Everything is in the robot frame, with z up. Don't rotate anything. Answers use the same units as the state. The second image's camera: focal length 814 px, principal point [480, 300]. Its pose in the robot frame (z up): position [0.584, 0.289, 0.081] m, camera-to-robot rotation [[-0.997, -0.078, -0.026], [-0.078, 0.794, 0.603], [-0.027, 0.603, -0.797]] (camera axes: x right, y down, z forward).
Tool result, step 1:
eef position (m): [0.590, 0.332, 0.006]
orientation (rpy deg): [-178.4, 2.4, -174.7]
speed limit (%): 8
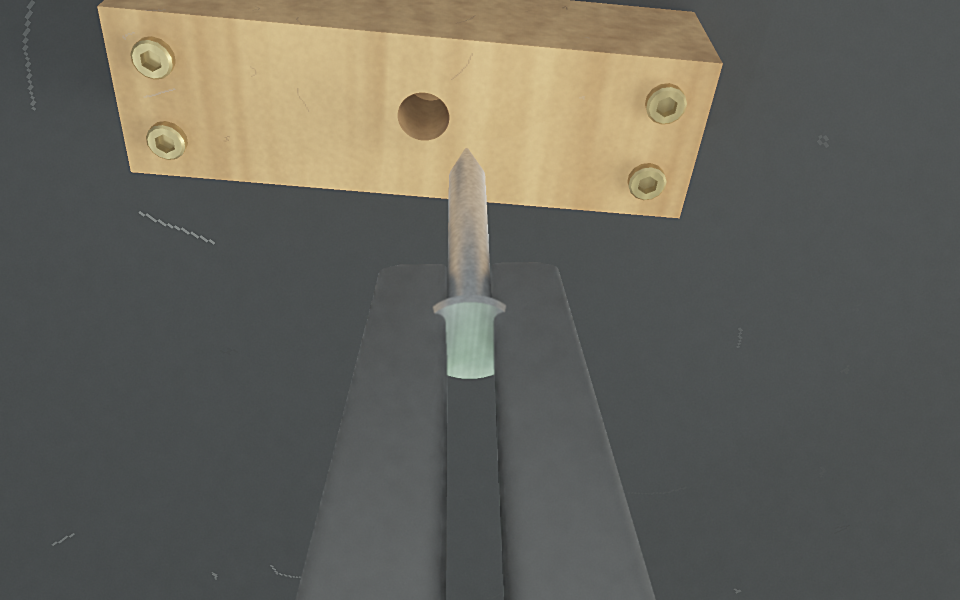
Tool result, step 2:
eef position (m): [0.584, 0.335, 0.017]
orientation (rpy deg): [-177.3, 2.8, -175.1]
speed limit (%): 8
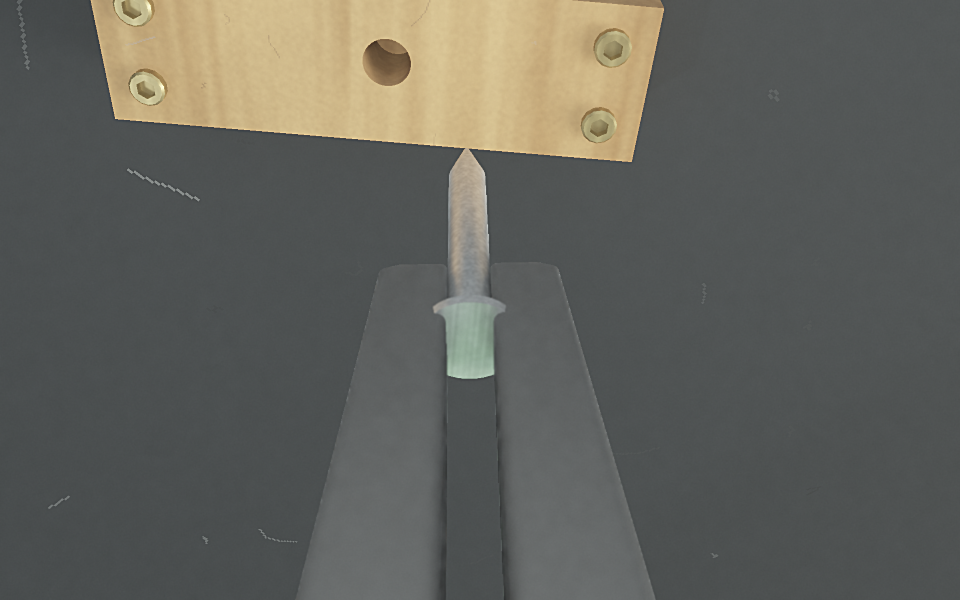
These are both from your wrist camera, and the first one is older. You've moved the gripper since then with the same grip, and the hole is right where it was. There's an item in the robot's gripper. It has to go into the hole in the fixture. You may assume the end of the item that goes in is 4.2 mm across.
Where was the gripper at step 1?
[0.590, 0.332, 0.006]
